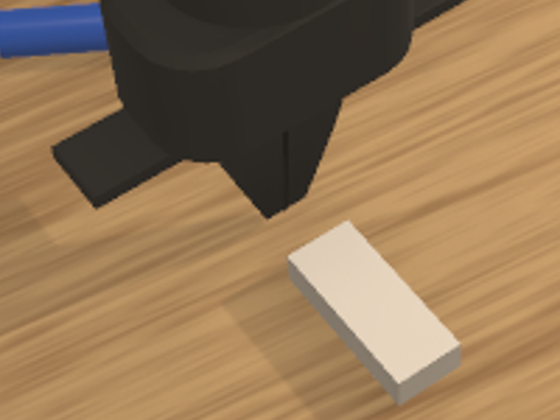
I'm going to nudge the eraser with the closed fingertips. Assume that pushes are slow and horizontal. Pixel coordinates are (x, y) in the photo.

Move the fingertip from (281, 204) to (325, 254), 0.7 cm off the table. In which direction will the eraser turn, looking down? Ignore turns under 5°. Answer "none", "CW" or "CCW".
none
